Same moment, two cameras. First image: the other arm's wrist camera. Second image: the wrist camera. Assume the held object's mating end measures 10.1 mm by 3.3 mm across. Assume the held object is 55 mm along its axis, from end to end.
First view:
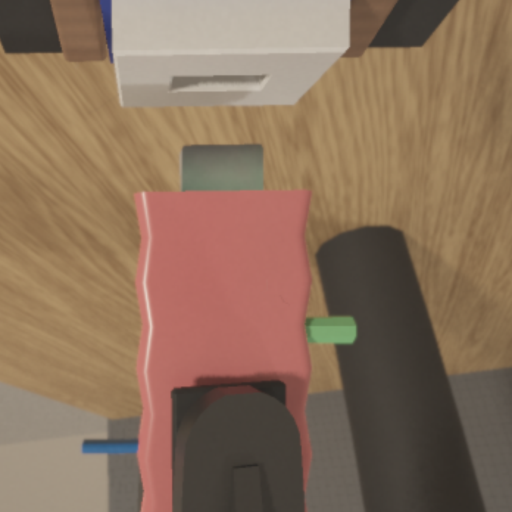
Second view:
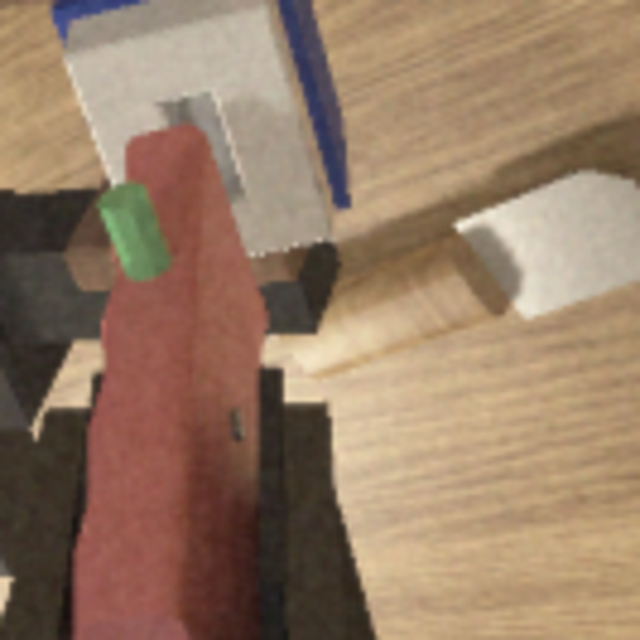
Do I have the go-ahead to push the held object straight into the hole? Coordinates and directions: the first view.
Yes. It's lined up and straight, so slide it straight in.
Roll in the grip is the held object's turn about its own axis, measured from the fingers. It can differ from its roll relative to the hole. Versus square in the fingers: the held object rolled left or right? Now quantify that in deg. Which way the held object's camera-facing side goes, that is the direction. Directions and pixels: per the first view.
left, 13 degrees
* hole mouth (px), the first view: [217, 83]
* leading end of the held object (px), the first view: [220, 147]
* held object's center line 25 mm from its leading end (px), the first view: [221, 343]
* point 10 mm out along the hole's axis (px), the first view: [218, 163]
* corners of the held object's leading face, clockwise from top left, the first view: [183, 145], [261, 143], [255, 149], [181, 150]
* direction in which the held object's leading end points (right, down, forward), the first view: [-0.01, -1.00, -0.04]
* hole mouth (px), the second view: [203, 152]
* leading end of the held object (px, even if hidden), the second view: [200, 198]
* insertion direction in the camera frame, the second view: [-0.01, -0.67, 0.74]
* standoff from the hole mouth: 8 mm
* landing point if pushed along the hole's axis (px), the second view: [203, 149]
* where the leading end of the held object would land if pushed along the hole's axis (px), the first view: [219, 83]
